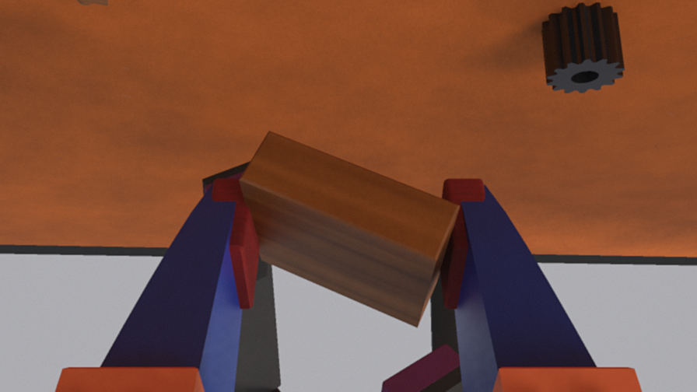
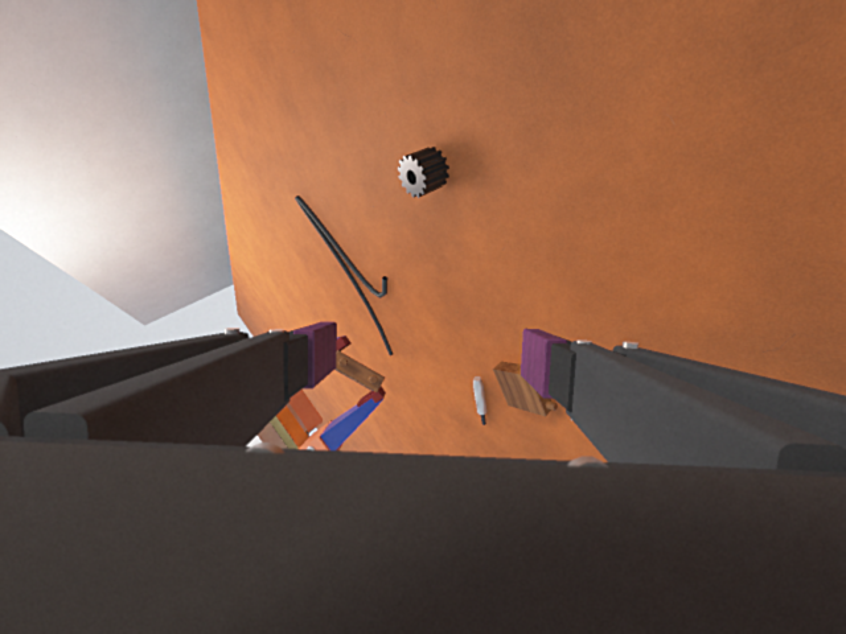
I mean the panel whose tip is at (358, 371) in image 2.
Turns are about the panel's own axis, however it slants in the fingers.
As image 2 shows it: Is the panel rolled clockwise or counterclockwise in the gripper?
Counterclockwise
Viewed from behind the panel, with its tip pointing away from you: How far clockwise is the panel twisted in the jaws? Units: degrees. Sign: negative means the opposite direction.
25
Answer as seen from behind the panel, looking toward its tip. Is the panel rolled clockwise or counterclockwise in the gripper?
Clockwise
